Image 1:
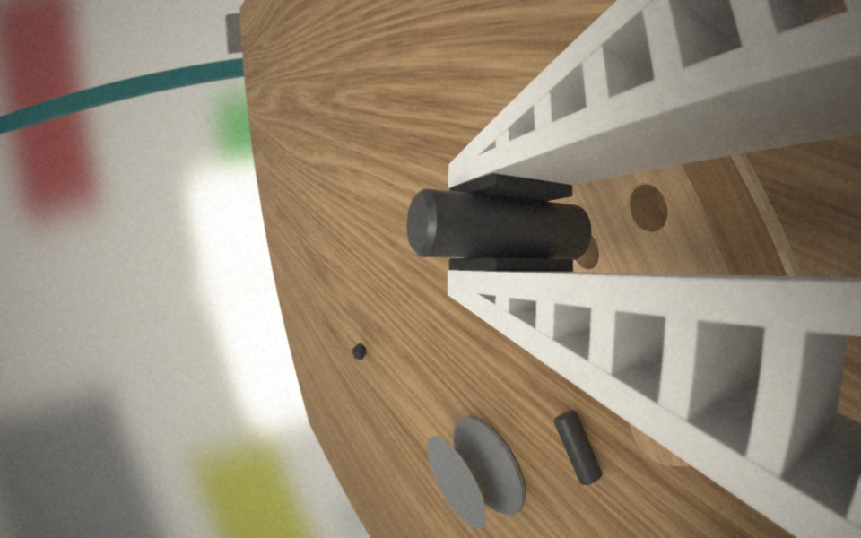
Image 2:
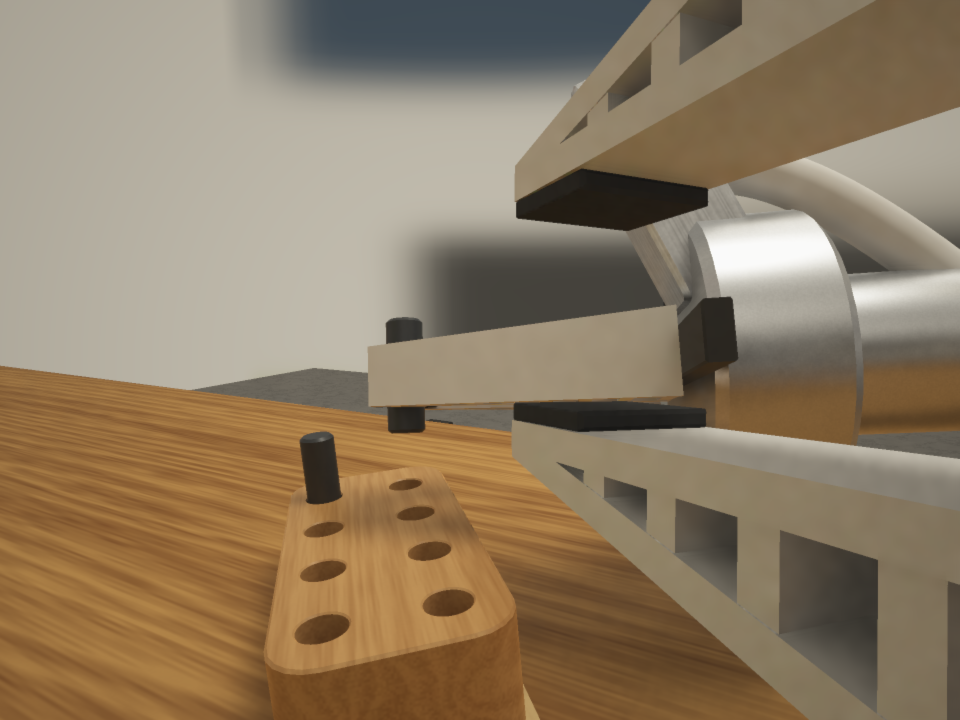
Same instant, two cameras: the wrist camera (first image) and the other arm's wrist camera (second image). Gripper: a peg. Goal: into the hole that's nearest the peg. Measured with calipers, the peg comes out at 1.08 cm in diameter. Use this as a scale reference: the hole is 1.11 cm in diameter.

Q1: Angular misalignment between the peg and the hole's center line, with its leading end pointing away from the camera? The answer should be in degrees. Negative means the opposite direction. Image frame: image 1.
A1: 3
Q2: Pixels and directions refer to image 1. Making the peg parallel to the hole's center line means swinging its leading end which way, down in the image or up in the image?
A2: up
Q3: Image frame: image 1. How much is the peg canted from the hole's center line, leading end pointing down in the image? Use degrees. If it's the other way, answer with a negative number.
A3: 16
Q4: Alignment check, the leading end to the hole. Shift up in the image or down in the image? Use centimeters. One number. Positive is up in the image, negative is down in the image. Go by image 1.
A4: 0.00
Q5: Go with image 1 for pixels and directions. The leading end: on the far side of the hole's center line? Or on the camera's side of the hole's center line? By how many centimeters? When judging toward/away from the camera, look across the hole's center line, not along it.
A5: 0.00 cm
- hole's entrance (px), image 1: [646, 208]
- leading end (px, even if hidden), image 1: [575, 232]
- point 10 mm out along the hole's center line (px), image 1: [620, 217]
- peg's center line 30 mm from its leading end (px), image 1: [436, 223]
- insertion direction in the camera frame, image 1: [0.89, -0.27, 0.37]
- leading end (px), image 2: [406, 433]
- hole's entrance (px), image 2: [415, 512]
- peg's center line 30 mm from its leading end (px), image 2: [404, 331]
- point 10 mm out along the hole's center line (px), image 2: [412, 480]
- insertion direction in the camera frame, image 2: [0.09, 0.98, 0.15]
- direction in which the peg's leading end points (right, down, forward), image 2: [0.04, 0.99, -0.13]
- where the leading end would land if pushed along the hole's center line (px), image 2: [415, 512]
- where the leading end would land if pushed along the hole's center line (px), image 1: [647, 208]
